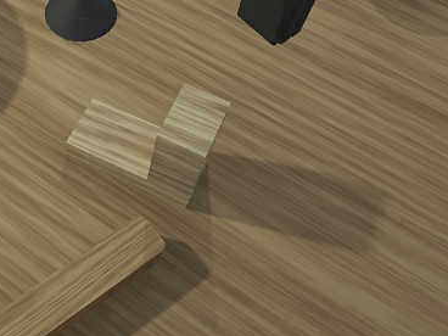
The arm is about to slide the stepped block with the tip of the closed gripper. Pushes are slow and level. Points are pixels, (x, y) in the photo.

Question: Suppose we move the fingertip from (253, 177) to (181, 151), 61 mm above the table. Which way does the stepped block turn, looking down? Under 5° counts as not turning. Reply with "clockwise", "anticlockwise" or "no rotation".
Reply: clockwise
